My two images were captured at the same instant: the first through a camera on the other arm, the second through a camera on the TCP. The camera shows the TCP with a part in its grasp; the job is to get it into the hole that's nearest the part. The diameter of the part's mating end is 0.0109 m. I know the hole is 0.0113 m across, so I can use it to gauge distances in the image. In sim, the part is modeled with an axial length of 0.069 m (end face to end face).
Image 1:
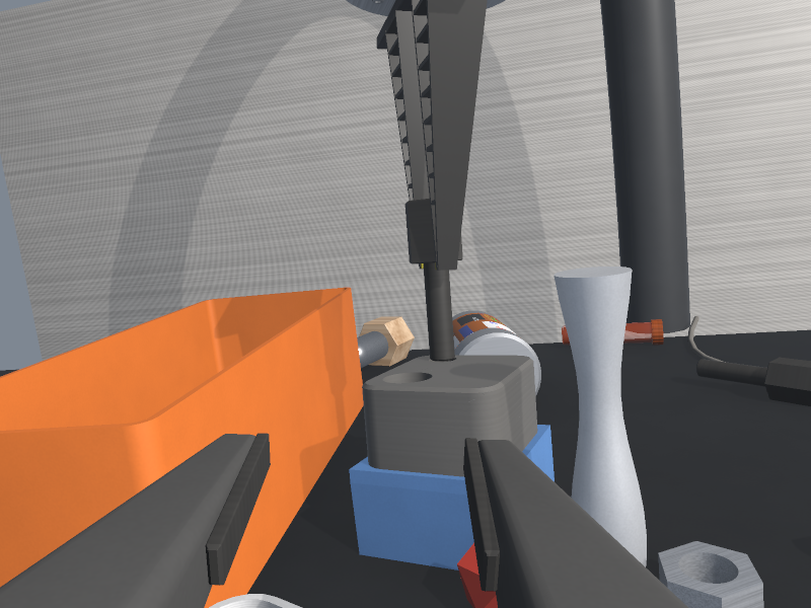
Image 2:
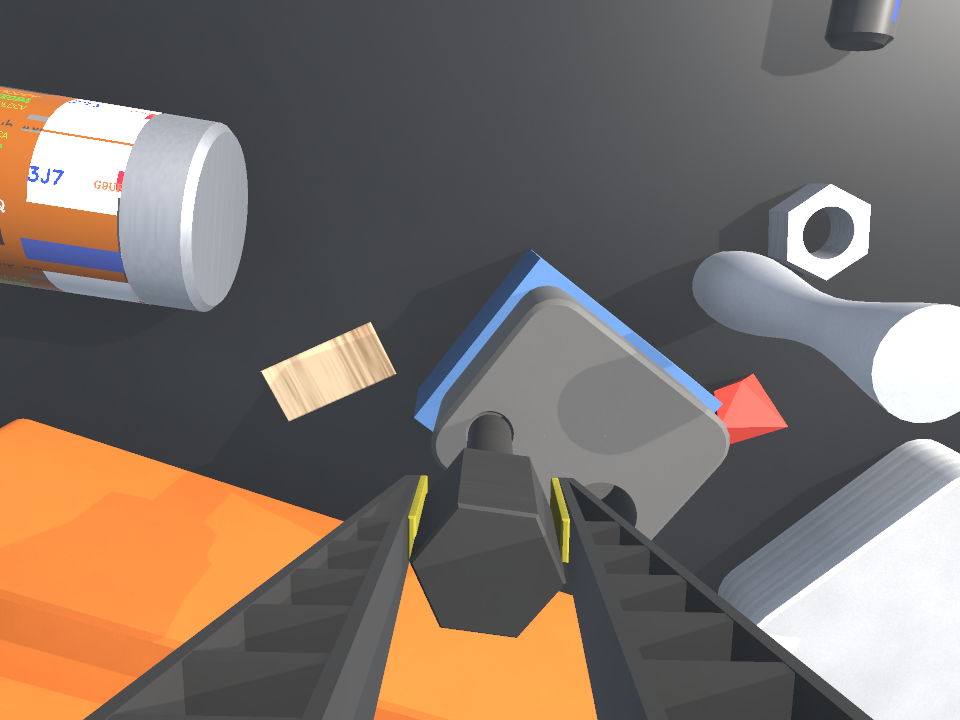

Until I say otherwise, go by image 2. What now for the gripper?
It's lined up and straight, so guide it straight in.
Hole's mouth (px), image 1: (442, 359)
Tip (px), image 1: (442, 359)
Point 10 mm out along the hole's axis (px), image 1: (441, 336)
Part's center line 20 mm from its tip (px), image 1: (439, 313)
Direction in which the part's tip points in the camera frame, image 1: [0.08, 0.99, 0.09]
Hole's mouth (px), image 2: (489, 434)
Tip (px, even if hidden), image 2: (489, 434)
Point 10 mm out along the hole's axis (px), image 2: (489, 447)
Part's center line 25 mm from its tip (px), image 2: (489, 470)
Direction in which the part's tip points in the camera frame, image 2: [0.02, -0.21, 0.98]
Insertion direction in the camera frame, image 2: [0.02, -0.21, 0.98]
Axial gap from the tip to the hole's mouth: 0 mm
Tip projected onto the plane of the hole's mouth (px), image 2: (489, 434)
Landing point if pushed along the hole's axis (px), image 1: (442, 359)
